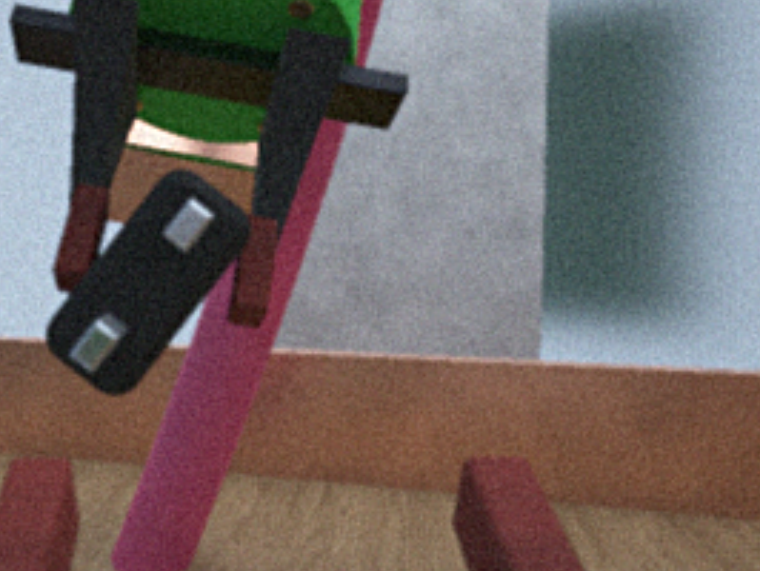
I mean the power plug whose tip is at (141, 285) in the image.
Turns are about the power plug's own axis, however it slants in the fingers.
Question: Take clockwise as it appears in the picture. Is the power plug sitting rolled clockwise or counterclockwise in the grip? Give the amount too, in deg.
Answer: clockwise, 27 degrees
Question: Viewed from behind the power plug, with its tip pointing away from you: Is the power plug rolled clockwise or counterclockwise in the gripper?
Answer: counterclockwise
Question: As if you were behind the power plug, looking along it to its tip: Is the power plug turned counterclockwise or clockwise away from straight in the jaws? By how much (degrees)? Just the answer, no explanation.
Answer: counterclockwise, 27 degrees
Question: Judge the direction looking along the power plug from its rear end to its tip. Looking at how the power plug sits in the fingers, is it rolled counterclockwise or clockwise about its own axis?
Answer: counterclockwise
